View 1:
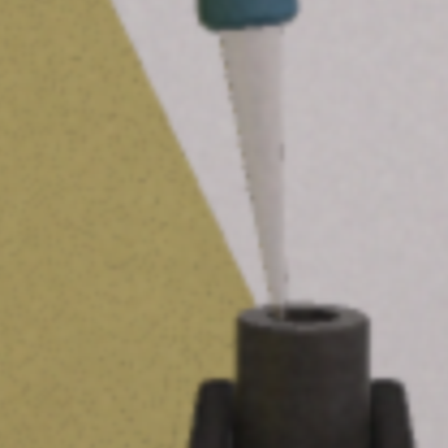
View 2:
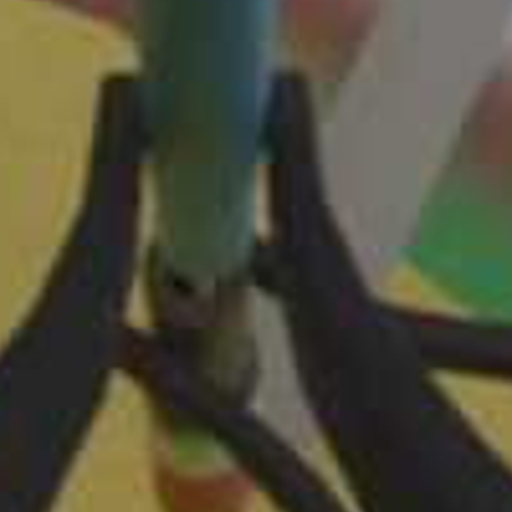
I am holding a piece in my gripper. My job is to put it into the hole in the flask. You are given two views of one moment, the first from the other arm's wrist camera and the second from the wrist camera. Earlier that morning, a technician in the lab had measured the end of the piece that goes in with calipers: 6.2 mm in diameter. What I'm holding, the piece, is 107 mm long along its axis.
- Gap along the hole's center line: 0 mm
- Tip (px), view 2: (204, 293)
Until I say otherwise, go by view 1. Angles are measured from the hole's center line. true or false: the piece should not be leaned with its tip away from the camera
true
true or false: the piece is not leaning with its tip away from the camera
false
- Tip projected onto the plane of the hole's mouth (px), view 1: (279, 320)
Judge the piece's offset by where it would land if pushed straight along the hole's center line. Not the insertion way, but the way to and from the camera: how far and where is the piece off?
2 mm too close to the camera
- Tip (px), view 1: (279, 317)
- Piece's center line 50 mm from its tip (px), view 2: (204, 162)
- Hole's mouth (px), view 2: (196, 265)
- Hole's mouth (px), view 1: (303, 315)
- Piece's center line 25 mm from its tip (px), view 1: (253, 58)
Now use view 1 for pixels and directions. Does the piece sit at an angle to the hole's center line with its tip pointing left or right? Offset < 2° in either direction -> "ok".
Right
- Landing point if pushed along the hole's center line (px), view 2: (204, 293)
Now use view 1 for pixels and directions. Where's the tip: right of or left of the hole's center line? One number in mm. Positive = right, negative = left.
-2
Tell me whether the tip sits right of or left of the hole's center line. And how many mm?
Left, 2 mm
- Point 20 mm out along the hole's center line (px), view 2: (193, 193)
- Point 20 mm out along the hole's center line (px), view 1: (305, 111)
